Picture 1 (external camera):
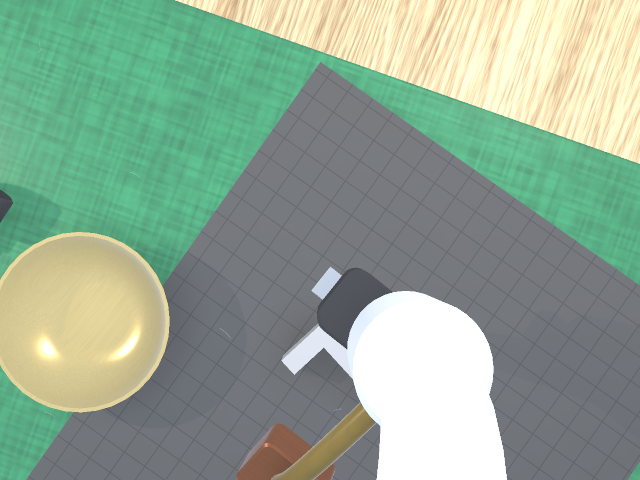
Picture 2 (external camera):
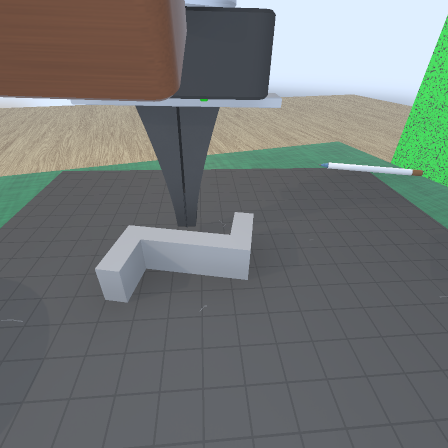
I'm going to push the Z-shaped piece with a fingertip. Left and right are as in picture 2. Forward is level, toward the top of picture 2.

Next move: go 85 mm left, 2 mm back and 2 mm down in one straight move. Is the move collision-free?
Yes.
